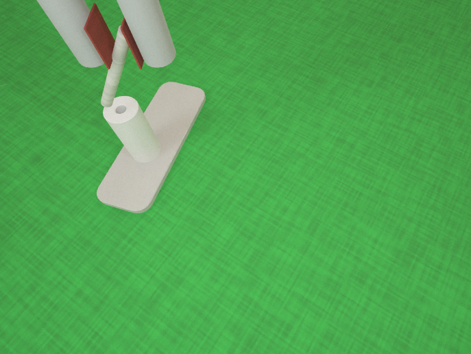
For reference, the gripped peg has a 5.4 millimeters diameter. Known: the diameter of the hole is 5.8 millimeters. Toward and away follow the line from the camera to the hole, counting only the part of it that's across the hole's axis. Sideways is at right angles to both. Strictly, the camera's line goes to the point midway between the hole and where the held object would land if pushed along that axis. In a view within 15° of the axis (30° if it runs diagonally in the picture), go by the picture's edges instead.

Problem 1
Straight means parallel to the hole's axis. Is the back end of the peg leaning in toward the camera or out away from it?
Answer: toward

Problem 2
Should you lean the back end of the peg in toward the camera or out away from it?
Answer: away

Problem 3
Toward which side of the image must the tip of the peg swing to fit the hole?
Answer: Right

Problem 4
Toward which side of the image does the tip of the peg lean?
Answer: Left

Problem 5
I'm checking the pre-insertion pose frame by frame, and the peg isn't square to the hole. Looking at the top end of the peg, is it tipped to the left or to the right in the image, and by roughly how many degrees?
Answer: To the right, about 22°

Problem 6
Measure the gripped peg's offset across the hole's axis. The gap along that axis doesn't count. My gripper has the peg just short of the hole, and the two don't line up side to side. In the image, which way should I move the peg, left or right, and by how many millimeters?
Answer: Right, 4 mm
